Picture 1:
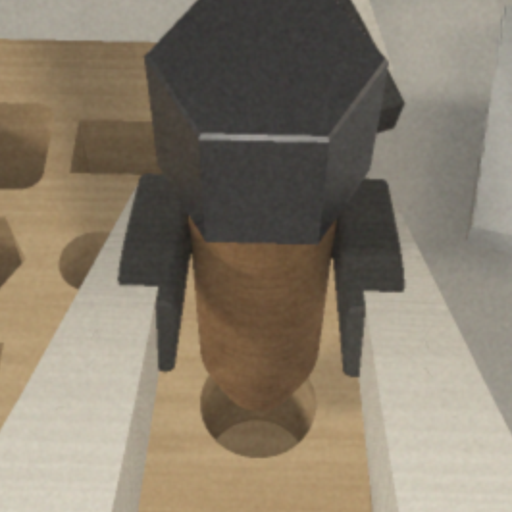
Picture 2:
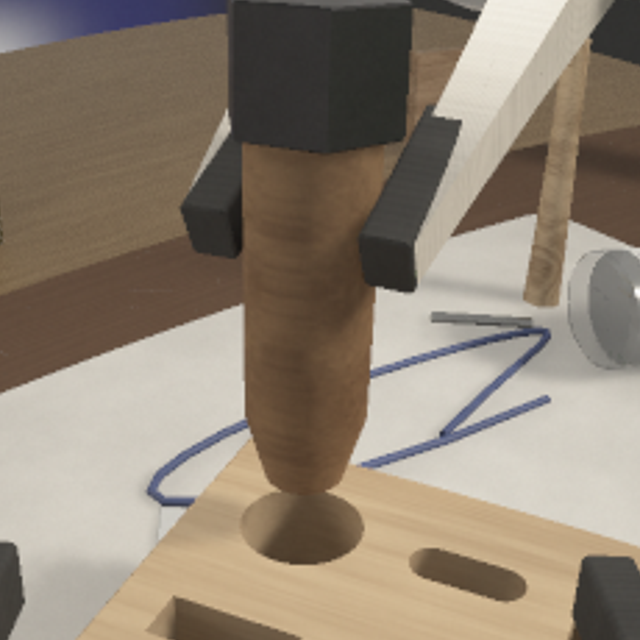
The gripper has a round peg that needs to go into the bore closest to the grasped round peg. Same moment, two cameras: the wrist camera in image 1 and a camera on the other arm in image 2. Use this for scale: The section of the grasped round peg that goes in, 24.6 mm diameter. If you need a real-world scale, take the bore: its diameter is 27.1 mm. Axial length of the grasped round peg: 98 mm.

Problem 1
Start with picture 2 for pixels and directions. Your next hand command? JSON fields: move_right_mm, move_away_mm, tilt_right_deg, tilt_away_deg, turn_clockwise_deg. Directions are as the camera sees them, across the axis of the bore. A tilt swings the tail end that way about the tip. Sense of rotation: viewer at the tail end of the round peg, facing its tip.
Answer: {"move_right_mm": -0.1, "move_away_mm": -0.1, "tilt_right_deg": 0, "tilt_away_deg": 0, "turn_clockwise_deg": 0}
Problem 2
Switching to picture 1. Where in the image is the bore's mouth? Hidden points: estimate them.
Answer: [258, 402]
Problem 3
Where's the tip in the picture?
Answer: [258, 376]
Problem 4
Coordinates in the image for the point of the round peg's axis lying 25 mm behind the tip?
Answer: [260, 320]
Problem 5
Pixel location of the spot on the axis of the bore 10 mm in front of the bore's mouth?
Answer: [258, 383]
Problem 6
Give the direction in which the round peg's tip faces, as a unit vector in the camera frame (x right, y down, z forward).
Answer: [0.00, 0.56, 0.83]
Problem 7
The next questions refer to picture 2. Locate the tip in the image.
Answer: [304, 471]
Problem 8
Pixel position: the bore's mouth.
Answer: [302, 525]
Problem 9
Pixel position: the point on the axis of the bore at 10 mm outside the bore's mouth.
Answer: [303, 487]
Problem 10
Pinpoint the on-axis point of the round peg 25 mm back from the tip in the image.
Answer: [307, 367]
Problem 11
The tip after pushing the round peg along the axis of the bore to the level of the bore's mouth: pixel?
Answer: [302, 524]
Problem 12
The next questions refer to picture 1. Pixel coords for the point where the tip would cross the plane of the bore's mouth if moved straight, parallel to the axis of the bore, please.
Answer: [258, 402]
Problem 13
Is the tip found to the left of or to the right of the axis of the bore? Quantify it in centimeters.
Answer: 0.00 cm
